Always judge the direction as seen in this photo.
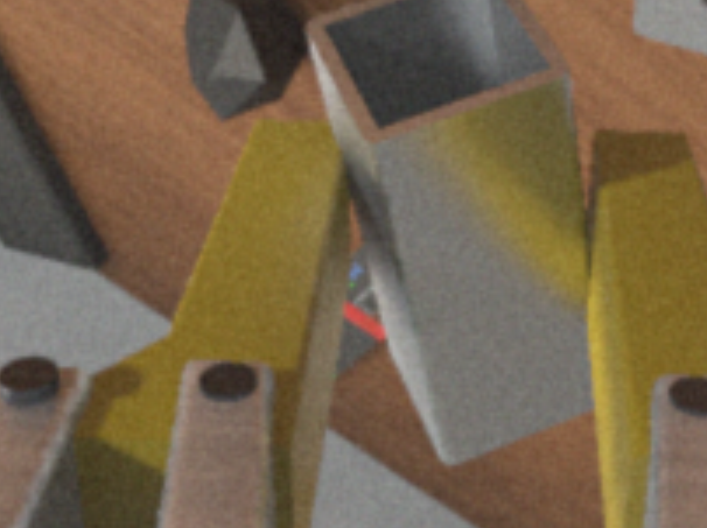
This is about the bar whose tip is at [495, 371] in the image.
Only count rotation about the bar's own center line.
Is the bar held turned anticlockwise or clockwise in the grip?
Anticlockwise
